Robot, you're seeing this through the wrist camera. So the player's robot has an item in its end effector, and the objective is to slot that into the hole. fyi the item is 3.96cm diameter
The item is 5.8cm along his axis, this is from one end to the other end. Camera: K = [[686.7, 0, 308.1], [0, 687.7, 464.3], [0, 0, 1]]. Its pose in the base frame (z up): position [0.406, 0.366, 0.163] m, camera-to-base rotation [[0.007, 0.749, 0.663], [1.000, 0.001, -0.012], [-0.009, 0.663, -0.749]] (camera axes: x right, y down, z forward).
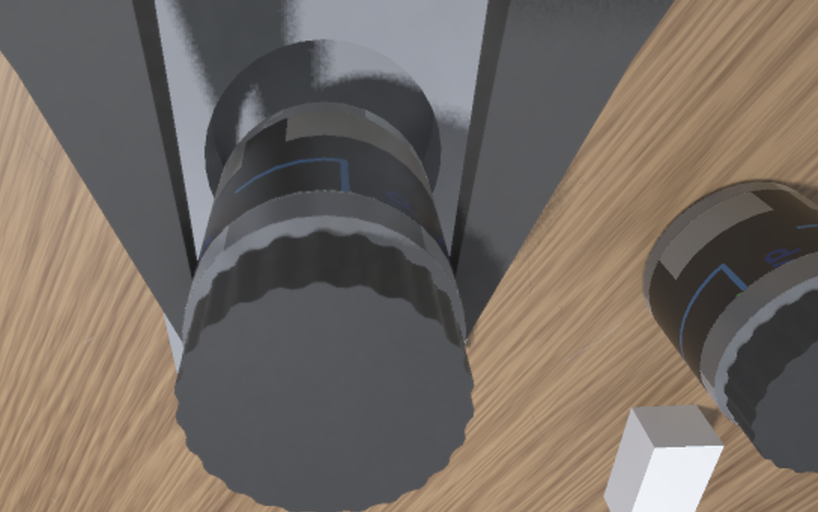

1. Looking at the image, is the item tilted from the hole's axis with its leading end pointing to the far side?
Yes
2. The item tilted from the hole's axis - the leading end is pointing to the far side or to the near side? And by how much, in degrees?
Far side, 8.4°
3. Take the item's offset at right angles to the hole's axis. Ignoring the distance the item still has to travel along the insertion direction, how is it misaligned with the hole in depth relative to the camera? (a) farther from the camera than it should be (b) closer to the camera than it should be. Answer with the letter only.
a
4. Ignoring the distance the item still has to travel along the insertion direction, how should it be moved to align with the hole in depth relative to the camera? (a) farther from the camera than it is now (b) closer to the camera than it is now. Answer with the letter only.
b
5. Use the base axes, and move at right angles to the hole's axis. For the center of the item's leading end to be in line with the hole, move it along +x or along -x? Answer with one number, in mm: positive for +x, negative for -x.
-3.5
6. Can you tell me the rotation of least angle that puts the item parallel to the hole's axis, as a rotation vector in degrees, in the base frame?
[0, 8, 0]
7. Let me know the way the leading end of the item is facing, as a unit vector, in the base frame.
[-0.05, 0.00, -1.00]
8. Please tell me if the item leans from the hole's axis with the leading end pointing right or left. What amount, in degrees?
Right, 0.1°
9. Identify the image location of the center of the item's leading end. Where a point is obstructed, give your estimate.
[323, 213]
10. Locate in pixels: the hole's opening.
[322, 168]
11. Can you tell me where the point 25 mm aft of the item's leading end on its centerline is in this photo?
[323, 281]
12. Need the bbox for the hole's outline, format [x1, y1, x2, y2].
[204, 40, 440, 265]
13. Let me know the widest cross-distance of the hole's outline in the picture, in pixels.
236 px
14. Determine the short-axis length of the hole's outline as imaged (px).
225 px
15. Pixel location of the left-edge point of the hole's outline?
[205, 170]
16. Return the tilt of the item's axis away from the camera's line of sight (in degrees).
24.4°
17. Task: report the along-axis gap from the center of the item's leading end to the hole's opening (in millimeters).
9.3 mm
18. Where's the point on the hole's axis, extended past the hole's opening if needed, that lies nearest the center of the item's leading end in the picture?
[322, 195]
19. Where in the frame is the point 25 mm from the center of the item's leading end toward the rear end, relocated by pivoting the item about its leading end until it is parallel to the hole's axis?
[323, 300]
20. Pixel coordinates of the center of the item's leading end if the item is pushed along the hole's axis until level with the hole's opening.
[322, 185]
